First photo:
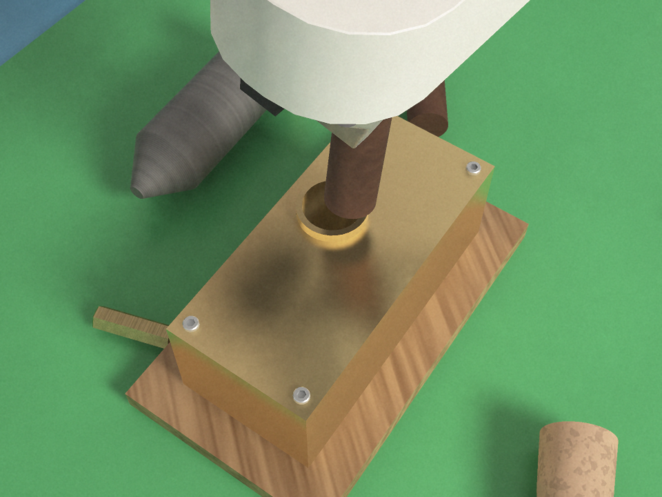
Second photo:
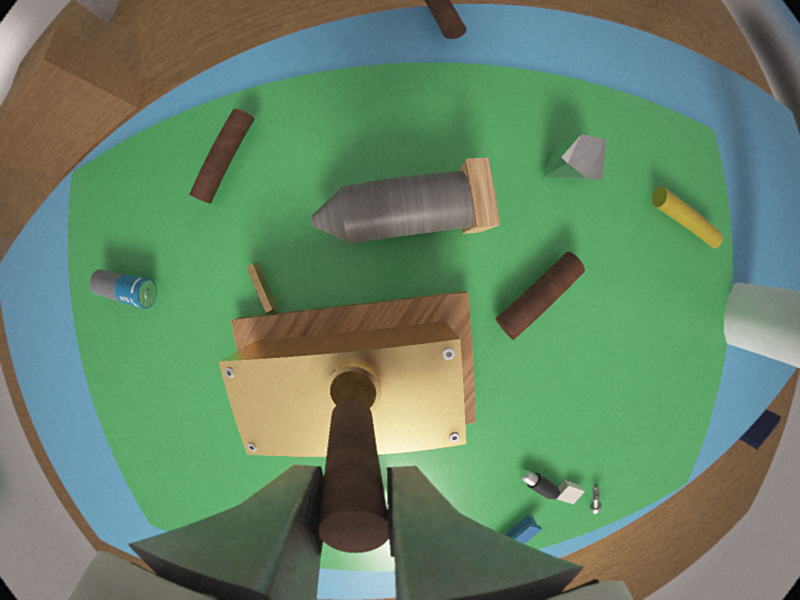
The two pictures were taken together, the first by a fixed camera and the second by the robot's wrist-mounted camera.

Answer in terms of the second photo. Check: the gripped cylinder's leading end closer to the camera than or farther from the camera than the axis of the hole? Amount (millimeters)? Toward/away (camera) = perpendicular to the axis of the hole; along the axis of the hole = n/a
6 mm farther
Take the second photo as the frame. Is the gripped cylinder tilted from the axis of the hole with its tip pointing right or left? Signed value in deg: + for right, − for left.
-7.5
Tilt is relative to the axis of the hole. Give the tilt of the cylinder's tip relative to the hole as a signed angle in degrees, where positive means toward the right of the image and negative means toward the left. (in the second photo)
-7.5°
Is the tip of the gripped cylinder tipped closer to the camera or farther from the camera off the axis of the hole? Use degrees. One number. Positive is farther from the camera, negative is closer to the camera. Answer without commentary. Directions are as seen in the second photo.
3.4
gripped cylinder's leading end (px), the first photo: [350, 199]
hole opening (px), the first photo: [332, 204]
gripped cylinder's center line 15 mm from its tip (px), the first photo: [355, 166]
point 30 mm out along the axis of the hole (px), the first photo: [332, 147]
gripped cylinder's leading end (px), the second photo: [351, 417]
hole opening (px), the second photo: [352, 393]
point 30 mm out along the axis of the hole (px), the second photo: [340, 429]
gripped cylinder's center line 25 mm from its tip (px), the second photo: [352, 452]
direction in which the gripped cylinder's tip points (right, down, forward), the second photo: [-0.15, -0.10, 0.98]
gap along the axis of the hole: 9 mm
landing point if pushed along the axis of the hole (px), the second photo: [354, 407]
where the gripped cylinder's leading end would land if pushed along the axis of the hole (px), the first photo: [349, 215]
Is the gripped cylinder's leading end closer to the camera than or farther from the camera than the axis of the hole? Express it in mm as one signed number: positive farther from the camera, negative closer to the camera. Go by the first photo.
-4
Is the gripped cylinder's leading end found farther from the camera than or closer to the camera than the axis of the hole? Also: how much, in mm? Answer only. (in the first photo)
4 mm closer
